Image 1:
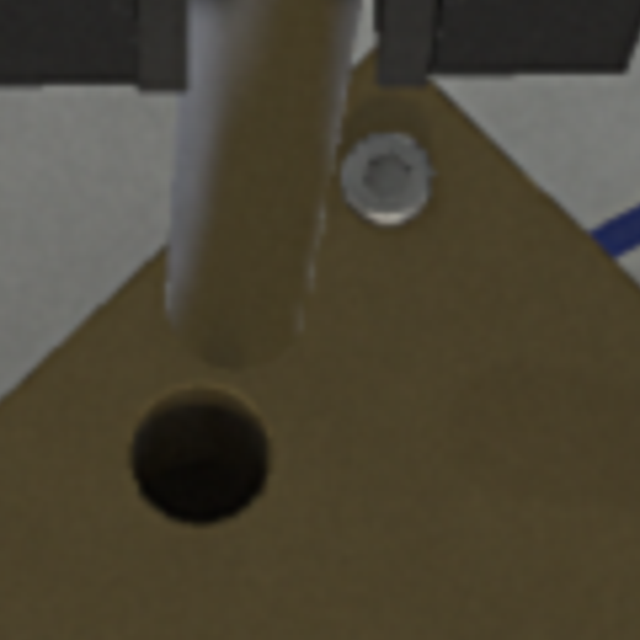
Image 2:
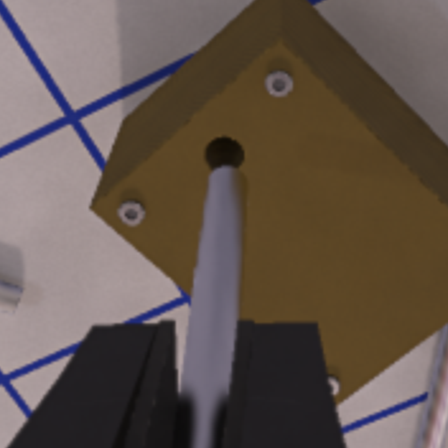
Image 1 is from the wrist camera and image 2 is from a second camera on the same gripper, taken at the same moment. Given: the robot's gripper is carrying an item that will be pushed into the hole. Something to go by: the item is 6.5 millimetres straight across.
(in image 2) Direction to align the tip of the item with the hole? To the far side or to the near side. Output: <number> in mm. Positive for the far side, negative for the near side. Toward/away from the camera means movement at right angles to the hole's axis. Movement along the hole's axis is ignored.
4
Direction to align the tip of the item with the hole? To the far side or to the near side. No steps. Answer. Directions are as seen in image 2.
far side
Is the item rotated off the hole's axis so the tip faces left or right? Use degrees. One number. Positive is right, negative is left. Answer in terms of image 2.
-1
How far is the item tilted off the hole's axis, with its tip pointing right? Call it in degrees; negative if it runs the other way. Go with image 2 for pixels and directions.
-1
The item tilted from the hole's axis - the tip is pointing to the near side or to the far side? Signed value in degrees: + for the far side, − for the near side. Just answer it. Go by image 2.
0
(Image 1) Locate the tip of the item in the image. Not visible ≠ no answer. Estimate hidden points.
(236, 300)
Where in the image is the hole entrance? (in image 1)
(200, 454)
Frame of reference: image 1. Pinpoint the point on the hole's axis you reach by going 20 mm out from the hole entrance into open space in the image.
(202, 367)
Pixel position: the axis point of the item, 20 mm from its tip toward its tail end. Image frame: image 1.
(249, 190)
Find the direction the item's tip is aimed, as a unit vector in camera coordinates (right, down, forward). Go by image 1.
[-0.03, 0.18, 0.98]
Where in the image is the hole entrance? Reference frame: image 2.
(224, 155)
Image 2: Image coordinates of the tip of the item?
(227, 185)
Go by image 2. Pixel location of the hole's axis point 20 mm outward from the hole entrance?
(216, 210)
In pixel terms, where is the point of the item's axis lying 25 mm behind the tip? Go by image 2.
(219, 271)
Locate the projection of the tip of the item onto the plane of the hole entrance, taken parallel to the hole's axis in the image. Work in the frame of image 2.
(233, 136)
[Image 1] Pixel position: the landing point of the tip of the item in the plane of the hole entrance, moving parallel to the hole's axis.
(232, 384)
